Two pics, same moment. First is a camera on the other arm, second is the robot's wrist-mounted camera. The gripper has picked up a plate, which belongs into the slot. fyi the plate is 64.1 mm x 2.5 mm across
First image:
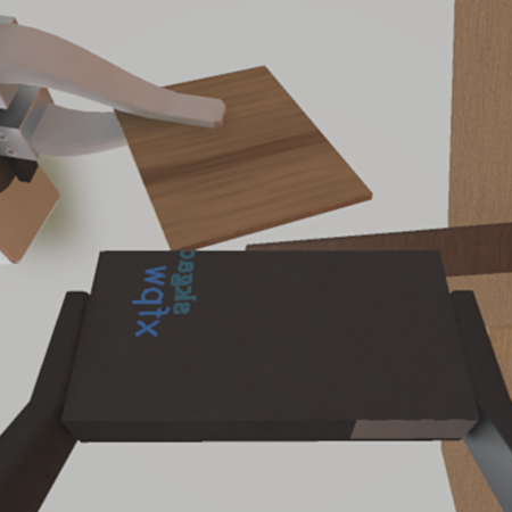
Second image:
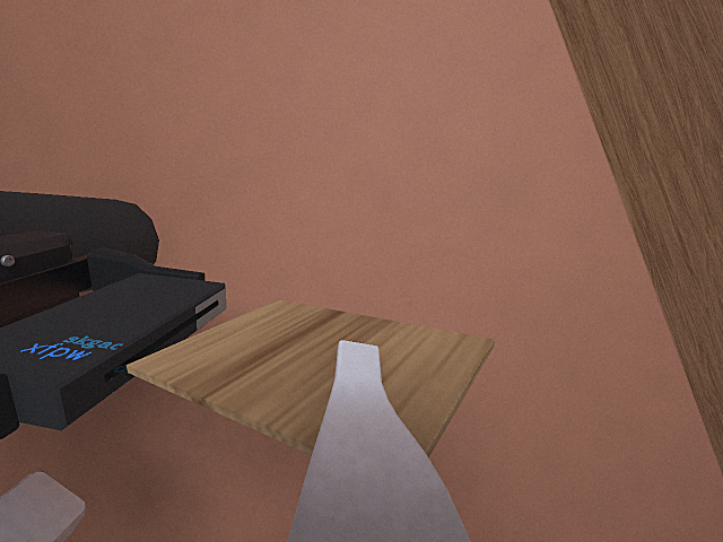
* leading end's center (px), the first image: [277, 224]
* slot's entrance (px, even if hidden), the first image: [282, 264]
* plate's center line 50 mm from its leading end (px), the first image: [223, 136]
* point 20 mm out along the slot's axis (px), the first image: [281, 209]
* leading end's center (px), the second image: [216, 329]
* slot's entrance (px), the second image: [173, 332]
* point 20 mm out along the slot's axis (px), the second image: [222, 339]
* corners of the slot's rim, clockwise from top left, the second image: [104, 375], [218, 299], [218, 305], [105, 383]
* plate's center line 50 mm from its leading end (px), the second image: [325, 358]
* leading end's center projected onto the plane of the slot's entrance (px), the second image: [170, 322]
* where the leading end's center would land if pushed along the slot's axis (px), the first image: [277, 274]
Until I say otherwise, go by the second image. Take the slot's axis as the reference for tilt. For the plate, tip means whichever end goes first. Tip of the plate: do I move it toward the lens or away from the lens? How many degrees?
Toward the lens, 22°
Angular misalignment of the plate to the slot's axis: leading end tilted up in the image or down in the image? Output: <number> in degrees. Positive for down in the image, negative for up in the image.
-5
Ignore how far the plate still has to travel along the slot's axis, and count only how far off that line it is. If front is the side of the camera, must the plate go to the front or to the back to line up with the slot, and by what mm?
To the back, 3.4 mm.
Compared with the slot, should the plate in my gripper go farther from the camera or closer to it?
It should go farther from the camera.
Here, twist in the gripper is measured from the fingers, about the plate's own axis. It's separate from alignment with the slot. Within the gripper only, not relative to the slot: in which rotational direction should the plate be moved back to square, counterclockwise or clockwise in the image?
Clockwise
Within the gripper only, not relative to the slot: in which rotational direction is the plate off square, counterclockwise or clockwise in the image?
Counterclockwise
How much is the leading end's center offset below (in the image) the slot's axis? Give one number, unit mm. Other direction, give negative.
-3.5
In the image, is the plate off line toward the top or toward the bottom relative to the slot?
Toward the top
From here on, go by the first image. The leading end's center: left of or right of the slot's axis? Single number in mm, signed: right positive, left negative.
-1.3
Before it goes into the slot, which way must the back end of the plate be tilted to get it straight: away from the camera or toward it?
The back end must be tilted 6° toward the camera.
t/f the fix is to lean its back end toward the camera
true
